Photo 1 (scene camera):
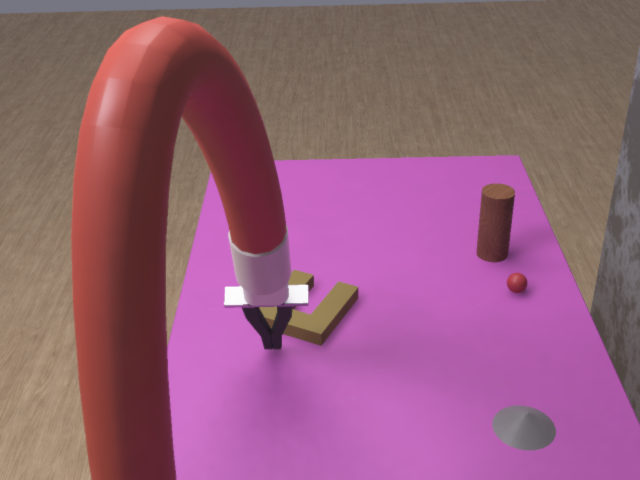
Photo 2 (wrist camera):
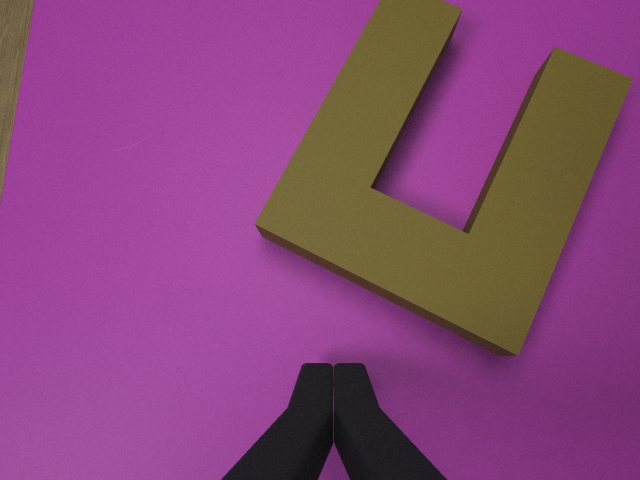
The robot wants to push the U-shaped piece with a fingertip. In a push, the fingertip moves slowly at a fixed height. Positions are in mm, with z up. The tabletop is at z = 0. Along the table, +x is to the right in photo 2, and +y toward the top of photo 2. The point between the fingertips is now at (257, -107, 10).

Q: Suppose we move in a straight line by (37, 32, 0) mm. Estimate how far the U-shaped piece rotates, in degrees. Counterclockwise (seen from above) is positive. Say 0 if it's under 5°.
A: 13
